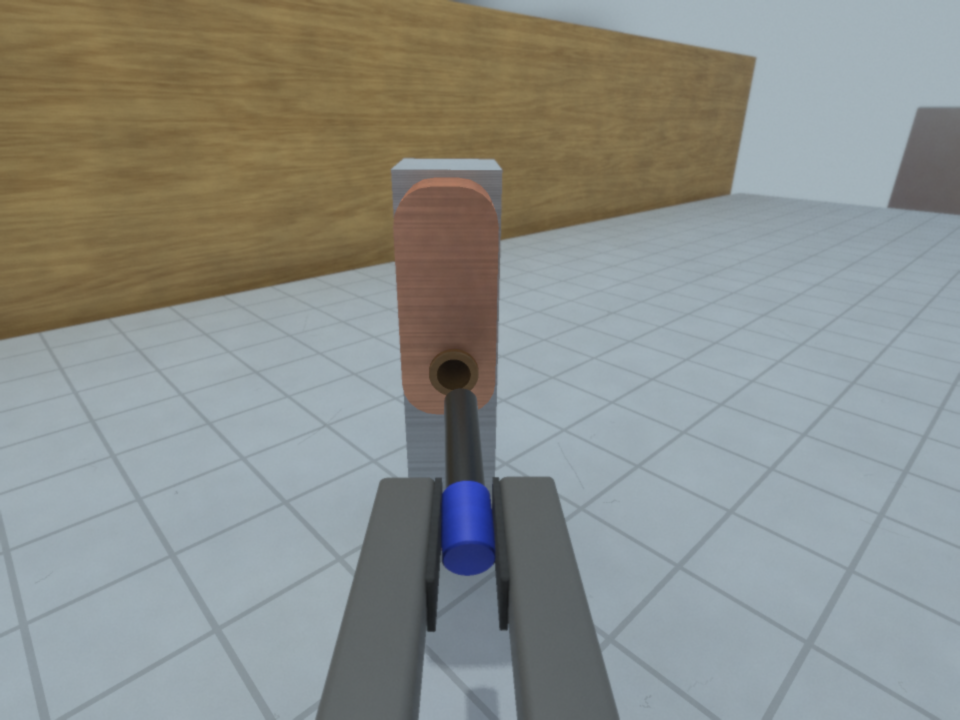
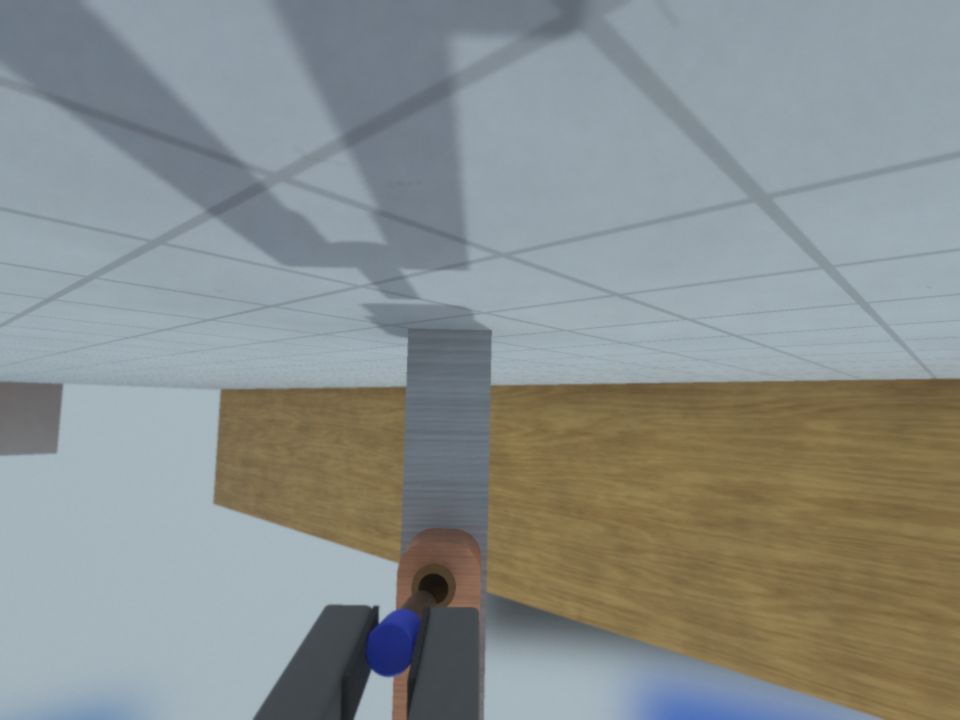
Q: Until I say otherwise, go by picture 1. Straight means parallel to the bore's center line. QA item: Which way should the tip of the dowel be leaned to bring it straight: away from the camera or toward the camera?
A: The tip should be leaned 9° away from the camera.
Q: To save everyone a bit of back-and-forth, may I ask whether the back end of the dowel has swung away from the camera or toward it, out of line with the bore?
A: Away
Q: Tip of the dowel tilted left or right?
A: Left
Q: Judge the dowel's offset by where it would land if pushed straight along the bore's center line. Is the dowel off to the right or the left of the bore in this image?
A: The right
